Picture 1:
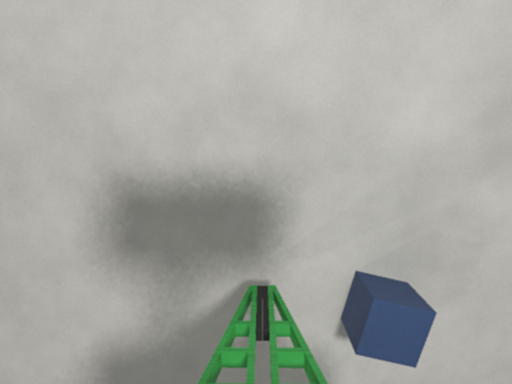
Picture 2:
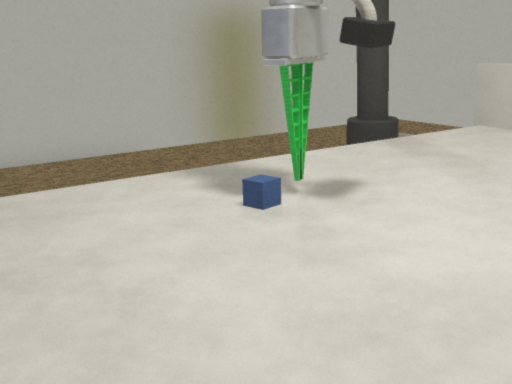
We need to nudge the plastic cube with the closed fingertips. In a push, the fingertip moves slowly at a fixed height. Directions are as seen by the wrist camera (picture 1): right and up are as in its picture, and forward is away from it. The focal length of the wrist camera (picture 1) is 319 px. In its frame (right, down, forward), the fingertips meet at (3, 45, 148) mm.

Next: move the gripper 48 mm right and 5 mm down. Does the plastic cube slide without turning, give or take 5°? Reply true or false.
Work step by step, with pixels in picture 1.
The push goes from (262, 289) to (366, 300).
In picture 1, it goes mostly right.
The center of mass is at (383, 315).
The push's line passes above the center of mass.
Pushing right, above the center of mass, turns it clockwise.
Answer: false
